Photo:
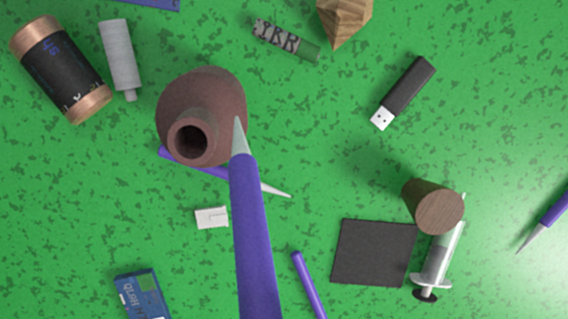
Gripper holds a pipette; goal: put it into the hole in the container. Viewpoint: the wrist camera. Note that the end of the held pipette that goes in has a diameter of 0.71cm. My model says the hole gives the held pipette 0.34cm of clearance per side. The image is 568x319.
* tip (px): (236, 117)
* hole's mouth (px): (190, 142)
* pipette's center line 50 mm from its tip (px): (247, 207)
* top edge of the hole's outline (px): (189, 124)
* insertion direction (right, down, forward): [-0.02, -0.46, 0.89]
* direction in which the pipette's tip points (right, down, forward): [-0.08, -0.72, 0.69]

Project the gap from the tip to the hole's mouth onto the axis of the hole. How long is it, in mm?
Hard to tell from nearly end-on: about 20 to 39 mm. A side view would settle it.
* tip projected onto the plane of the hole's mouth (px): (237, 108)

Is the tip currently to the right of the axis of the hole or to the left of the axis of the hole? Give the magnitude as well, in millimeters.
right, 19.3 mm

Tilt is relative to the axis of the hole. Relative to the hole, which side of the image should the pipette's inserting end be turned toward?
Right

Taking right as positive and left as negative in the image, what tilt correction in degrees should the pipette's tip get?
3.7°

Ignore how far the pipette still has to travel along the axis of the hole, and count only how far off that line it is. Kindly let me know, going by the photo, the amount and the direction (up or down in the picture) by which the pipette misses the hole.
Up, 13.1 mm

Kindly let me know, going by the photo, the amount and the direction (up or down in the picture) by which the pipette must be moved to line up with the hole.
Down, 13.1 mm

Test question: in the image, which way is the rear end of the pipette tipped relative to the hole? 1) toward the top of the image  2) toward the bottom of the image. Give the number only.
2

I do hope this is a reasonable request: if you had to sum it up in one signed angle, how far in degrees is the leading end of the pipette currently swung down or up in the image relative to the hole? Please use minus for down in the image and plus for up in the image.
+18.8°
